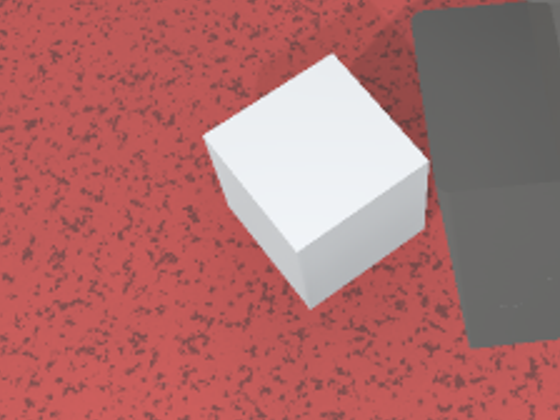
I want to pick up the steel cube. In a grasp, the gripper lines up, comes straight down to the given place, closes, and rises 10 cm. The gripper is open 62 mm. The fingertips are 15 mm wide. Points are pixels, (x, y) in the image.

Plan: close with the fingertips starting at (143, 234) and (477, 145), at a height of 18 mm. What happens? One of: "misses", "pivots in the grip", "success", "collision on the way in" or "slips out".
success
